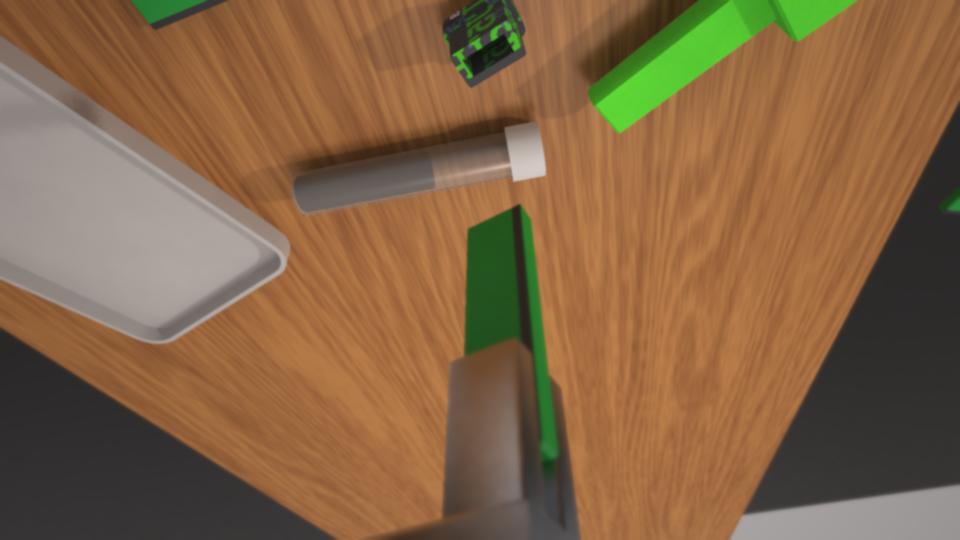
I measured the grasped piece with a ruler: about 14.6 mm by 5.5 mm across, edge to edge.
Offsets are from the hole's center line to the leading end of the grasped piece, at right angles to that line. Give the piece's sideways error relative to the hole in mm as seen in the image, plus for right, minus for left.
-4 mm
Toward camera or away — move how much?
2 mm toward the camera.
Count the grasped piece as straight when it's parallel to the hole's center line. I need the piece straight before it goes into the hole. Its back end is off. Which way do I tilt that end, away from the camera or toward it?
Away from the camera.
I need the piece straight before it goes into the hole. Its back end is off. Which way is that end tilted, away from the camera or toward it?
Toward the camera.
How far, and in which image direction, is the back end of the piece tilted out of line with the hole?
3° to the left
